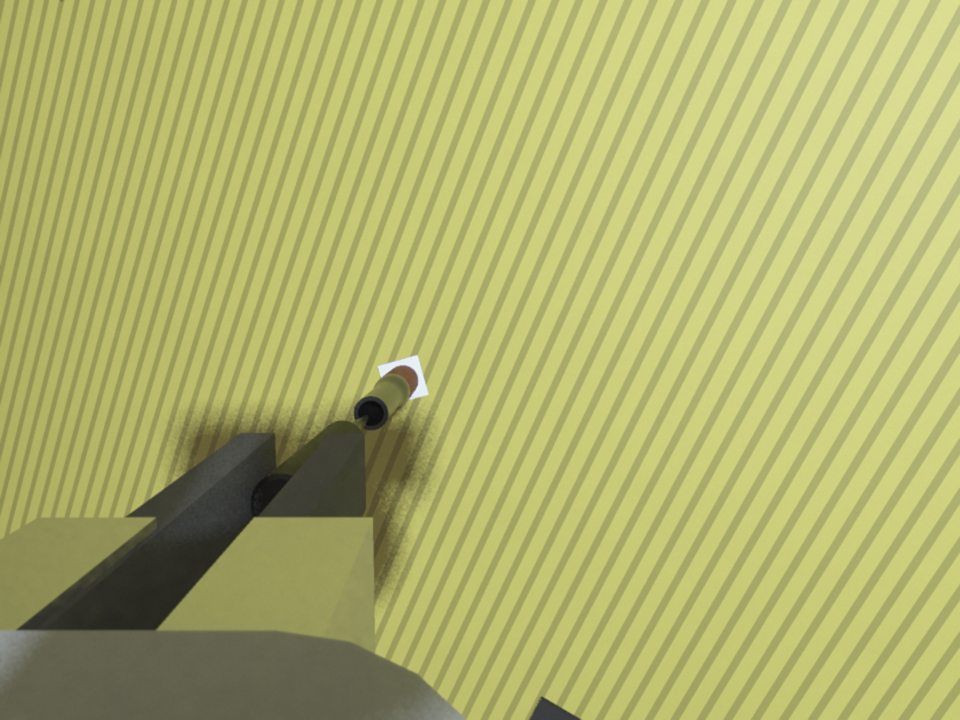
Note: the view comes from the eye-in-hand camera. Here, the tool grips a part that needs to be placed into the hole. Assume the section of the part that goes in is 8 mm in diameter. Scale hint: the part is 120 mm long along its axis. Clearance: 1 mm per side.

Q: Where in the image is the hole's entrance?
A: (370, 413)
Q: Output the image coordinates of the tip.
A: (366, 417)
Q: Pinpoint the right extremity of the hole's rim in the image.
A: (383, 413)
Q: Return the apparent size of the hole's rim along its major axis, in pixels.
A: 26 px
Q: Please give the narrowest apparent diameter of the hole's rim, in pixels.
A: 26 px
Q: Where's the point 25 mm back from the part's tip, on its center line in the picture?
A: (354, 428)
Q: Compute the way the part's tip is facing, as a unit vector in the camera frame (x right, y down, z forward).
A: [0.00, -0.07, 1.00]
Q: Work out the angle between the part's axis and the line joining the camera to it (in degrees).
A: 12.4°
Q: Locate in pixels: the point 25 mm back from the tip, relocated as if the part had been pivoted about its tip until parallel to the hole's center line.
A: (354, 428)
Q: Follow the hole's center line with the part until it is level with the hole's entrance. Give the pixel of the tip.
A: (367, 416)
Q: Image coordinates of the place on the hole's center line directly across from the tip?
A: (369, 414)
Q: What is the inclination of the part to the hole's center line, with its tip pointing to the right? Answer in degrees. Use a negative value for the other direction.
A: 0.0
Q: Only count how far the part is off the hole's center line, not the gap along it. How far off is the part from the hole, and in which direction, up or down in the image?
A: 1.1 mm down
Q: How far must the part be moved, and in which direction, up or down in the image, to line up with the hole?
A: 1.1 mm up
